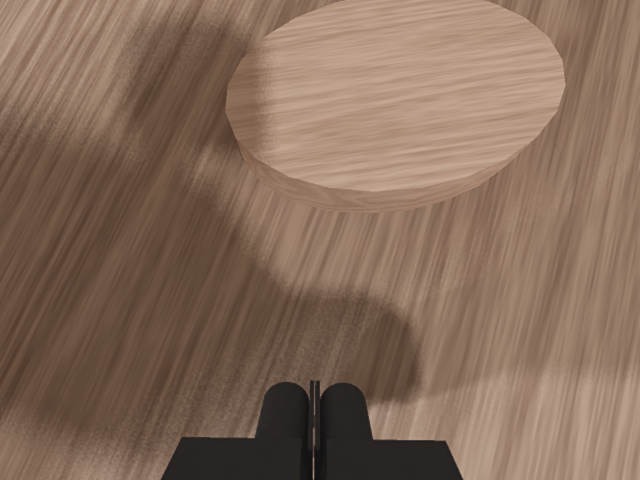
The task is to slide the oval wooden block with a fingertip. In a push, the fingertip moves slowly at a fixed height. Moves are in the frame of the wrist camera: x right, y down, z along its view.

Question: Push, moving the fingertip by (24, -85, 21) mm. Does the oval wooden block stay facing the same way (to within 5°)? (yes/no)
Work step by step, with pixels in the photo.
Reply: The push goes from (314, 413) to (395, 103).
In the photo, it goes mostly up.
The center of mass is at (391, 104). Projected to the push's height, it's at (392, 99).
The push's line passes through the center of mass.
Pushing up, through the center of mass, slides it with almost no turn.
Answer: yes

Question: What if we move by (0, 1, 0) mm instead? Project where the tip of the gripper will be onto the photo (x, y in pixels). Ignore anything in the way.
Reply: (314, 418)
